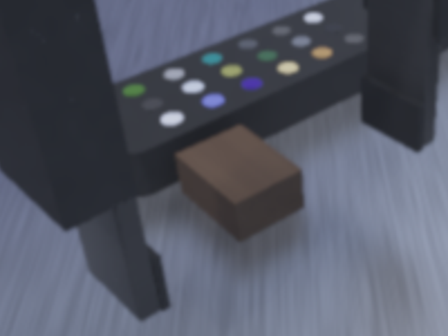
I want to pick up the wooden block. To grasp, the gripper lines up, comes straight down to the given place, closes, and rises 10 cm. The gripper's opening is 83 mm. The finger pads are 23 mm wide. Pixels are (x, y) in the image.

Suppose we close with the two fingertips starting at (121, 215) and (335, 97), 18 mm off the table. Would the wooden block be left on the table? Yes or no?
Yes
